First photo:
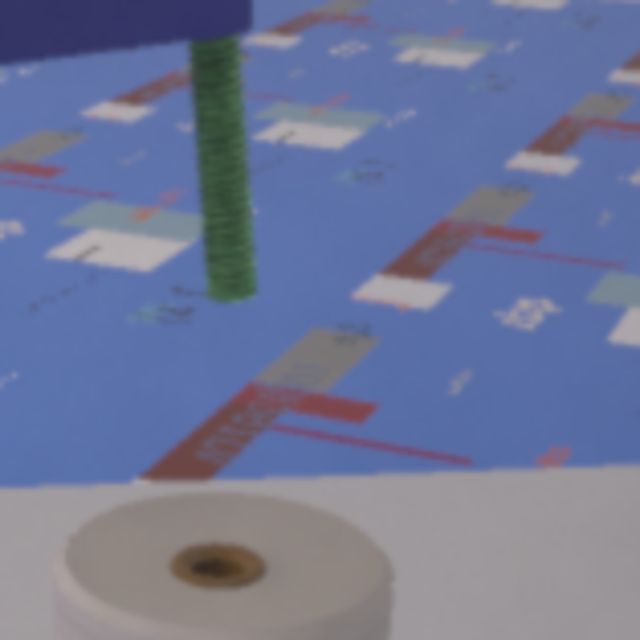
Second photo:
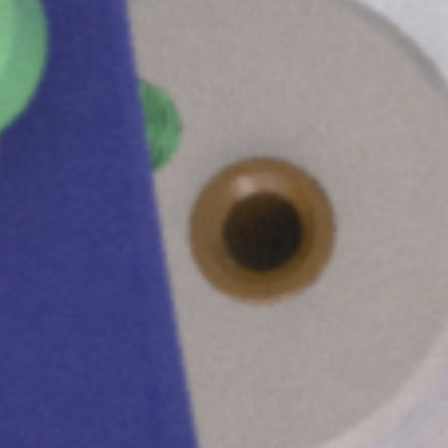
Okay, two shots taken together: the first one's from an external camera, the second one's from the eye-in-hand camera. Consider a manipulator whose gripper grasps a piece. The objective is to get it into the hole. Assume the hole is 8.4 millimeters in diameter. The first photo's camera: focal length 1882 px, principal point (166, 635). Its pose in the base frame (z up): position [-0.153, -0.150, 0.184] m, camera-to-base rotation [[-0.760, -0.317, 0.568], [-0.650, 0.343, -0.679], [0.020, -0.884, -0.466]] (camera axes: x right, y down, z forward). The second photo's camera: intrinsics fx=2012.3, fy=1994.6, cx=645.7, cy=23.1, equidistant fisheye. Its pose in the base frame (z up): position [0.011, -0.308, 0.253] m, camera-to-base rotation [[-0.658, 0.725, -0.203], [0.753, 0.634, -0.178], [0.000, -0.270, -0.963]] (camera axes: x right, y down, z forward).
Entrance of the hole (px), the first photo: (218, 561)
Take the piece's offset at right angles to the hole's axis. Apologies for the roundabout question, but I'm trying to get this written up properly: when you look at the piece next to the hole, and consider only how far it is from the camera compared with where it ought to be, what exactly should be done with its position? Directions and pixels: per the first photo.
Move it closer to the camera
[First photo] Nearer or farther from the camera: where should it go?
nearer
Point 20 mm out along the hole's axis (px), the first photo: (222, 441)
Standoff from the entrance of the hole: 42 mm
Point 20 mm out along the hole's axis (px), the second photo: (219, 191)
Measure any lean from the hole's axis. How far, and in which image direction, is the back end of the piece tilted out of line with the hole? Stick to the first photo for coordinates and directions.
6° to the left
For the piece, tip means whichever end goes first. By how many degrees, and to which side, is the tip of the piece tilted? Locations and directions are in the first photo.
6° to the right
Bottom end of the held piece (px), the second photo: (136, 130)
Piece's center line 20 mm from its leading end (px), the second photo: (66, 98)
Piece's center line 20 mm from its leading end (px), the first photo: (222, 158)
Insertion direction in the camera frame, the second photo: [0.00, 0.27, 0.96]
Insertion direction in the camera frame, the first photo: [-0.02, 0.88, 0.47]
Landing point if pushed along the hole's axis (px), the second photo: (238, 221)
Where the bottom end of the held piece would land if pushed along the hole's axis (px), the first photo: (222, 555)
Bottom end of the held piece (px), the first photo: (232, 295)
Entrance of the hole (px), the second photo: (260, 229)
